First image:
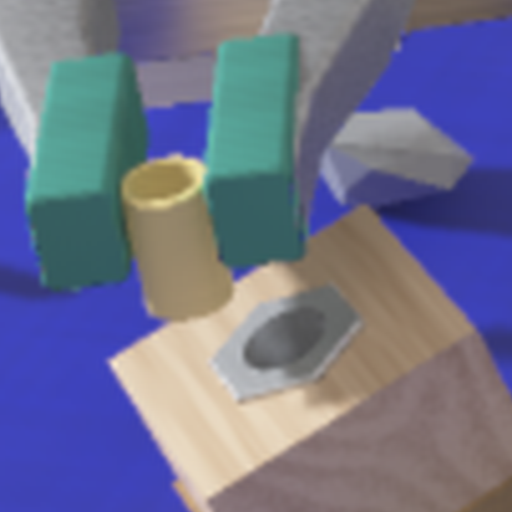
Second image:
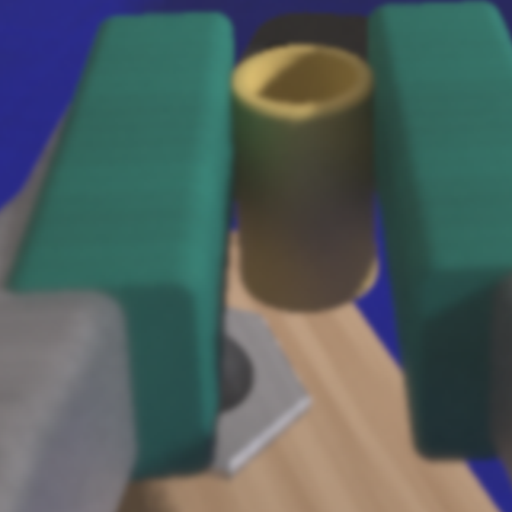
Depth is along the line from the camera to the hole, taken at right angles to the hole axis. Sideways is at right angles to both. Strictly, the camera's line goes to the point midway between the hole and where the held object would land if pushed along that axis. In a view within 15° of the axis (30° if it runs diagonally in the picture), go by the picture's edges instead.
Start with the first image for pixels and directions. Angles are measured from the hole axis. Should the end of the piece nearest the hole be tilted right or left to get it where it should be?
right
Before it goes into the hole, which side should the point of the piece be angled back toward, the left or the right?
It should be angled back toward the right.
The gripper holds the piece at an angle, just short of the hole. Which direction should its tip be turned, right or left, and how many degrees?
Right, 14 degrees
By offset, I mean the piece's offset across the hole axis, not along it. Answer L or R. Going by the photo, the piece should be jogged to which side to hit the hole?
R
